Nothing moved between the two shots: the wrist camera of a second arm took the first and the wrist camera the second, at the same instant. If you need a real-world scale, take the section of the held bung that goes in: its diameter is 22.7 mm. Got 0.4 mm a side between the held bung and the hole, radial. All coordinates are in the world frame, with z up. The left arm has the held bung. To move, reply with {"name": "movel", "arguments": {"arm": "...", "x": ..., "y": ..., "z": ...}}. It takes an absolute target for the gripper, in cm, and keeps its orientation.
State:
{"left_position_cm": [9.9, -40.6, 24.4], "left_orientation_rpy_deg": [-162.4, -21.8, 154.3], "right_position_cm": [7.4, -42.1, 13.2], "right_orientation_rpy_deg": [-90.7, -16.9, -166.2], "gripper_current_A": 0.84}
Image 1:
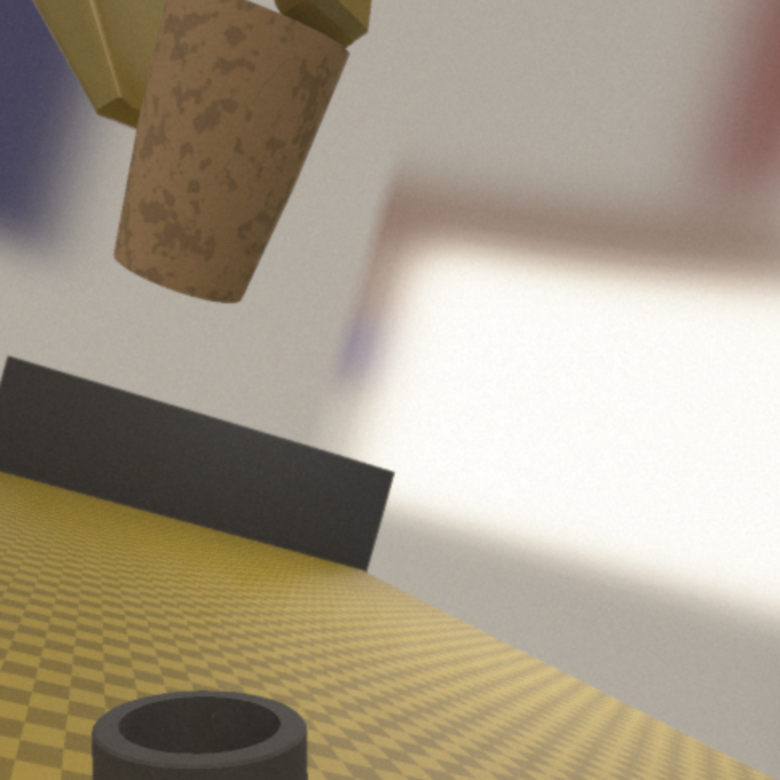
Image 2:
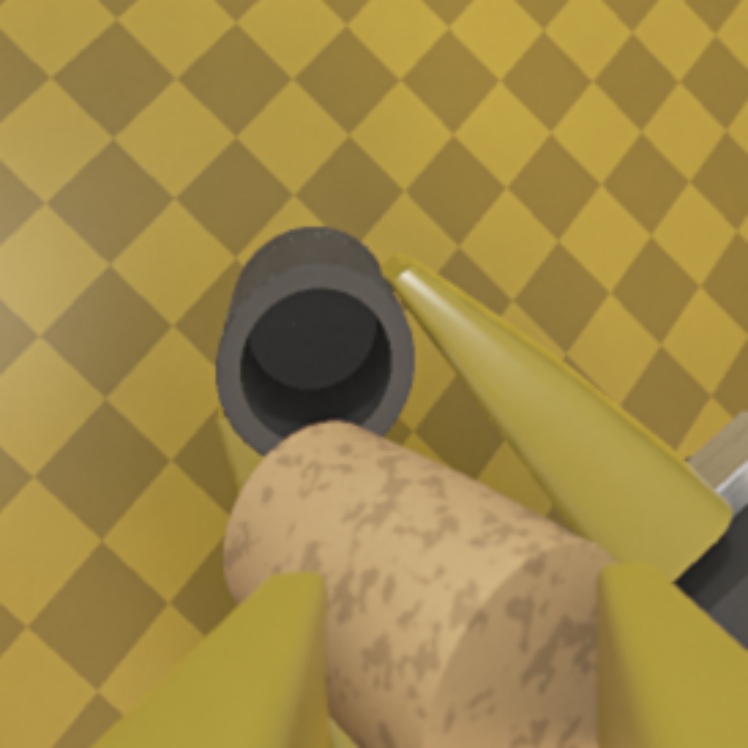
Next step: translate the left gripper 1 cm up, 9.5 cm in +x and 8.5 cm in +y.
{"name": "movel", "arguments": {"arm": "left", "x": 19.4, "y": -32.1, "z": 25.4}}
